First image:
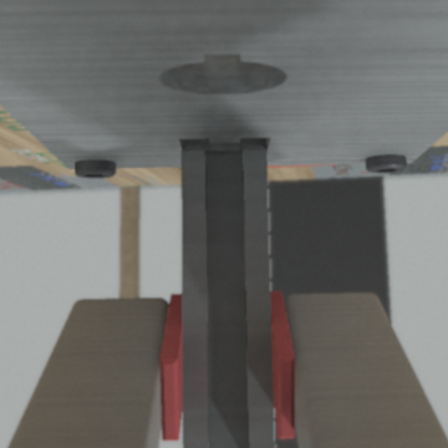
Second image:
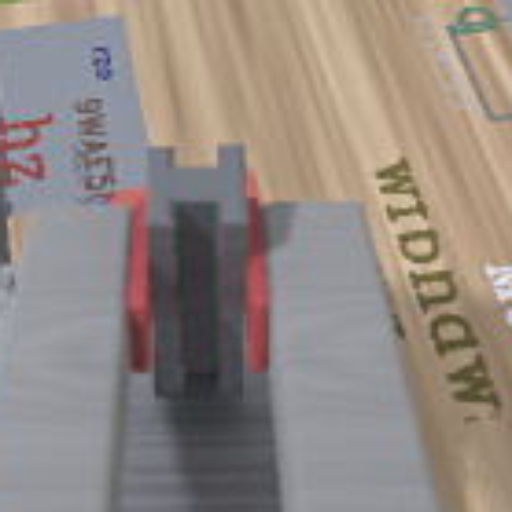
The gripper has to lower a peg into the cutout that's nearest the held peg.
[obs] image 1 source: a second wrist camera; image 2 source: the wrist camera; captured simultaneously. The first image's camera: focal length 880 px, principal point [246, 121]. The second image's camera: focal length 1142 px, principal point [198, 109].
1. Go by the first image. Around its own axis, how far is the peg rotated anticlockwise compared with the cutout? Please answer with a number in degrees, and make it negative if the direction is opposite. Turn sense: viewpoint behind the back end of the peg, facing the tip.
0

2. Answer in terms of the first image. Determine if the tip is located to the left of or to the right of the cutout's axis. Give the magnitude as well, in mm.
0 mm

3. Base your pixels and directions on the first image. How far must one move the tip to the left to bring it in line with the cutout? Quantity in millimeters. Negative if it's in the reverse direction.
0
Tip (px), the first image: [224, 152]
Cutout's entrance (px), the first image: [225, 146]
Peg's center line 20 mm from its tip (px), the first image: [226, 293]
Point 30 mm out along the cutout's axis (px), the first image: [228, 359]
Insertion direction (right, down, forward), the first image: [-0.02, -0.98, 0.22]
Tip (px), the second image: [199, 358]
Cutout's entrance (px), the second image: [198, 357]
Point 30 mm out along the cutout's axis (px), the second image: [196, 242]
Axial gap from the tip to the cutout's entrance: 1 mm
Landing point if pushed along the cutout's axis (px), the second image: [199, 362]
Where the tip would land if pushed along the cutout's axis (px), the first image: [224, 145]
